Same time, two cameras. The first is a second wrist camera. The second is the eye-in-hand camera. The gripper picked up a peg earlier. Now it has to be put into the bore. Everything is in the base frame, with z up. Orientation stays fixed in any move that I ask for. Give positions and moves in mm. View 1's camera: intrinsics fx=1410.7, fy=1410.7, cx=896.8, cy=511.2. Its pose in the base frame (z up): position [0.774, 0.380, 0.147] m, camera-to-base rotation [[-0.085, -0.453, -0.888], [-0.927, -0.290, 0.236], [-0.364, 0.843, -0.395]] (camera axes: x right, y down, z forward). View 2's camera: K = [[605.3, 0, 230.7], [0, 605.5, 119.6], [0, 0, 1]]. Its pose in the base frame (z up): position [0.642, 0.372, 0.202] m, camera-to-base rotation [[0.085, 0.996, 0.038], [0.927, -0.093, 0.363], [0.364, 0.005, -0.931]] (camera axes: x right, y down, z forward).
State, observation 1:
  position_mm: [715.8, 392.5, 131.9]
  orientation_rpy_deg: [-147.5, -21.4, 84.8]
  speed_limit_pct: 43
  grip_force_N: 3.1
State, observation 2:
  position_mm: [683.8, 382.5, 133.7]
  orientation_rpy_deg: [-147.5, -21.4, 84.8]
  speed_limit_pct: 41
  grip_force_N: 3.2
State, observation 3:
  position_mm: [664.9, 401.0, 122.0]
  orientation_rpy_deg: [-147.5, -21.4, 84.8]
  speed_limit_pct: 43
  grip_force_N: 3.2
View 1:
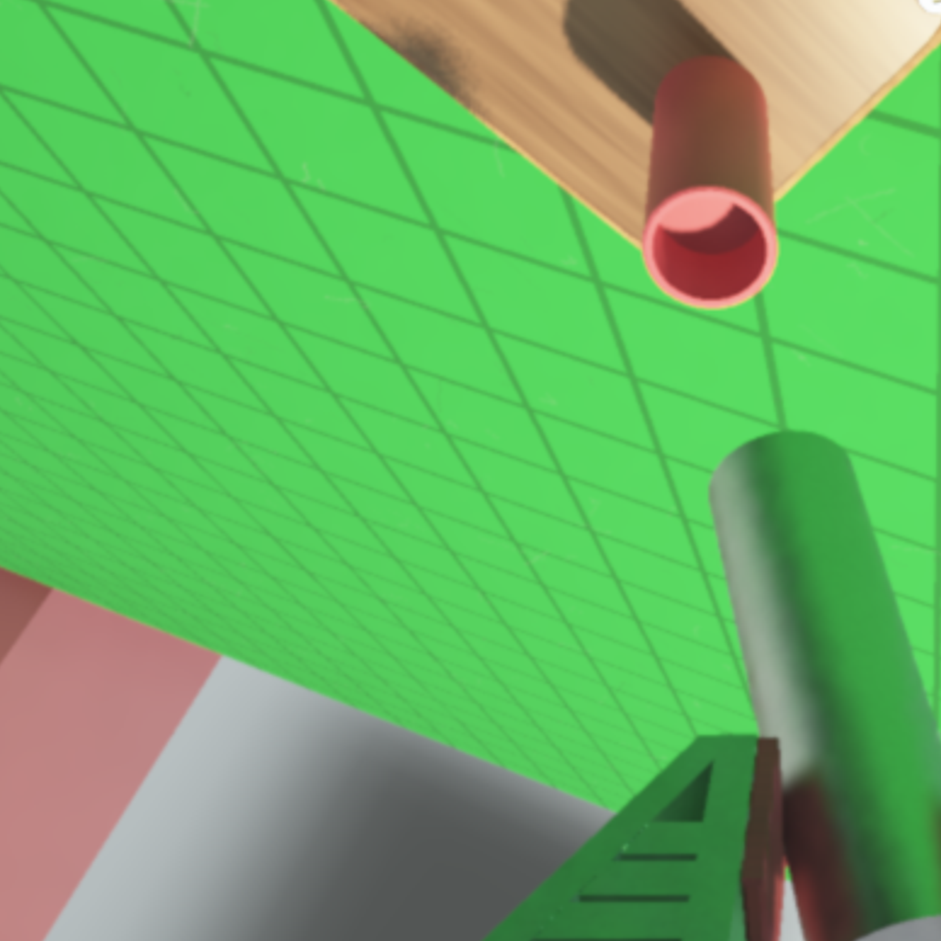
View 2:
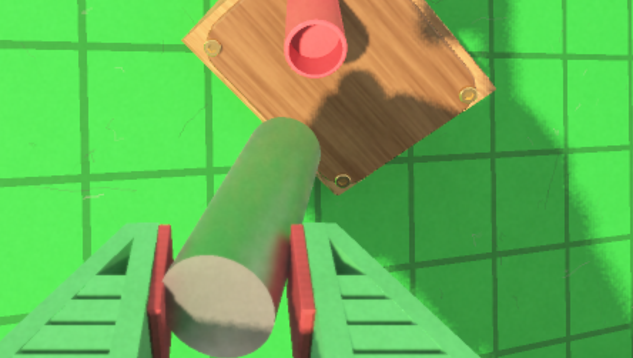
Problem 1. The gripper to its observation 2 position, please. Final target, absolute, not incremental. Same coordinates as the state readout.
[683.8, 382.5, 133.7]
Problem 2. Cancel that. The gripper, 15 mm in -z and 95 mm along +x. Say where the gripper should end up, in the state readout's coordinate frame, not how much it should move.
[759.9, 401.0, 107.0]
